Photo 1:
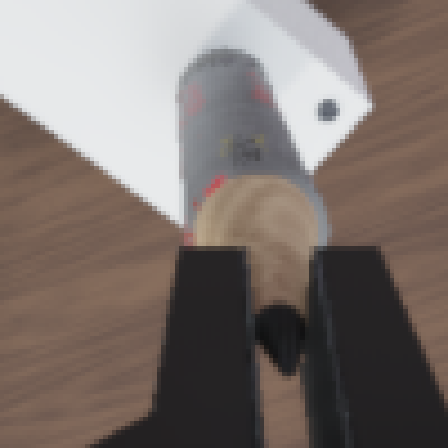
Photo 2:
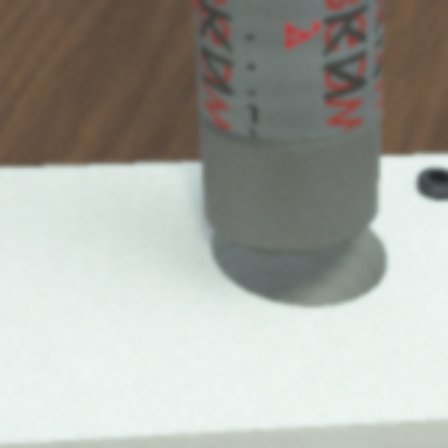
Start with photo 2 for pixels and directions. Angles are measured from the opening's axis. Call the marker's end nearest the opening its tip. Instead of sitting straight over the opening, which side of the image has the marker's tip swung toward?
Right
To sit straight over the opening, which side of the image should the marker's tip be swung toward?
Left
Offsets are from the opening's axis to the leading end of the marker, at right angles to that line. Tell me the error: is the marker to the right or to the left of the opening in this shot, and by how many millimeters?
To the left, 1 millimeter
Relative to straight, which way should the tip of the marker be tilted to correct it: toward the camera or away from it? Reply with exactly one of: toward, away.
away
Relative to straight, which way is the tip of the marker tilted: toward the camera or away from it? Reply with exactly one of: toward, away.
toward
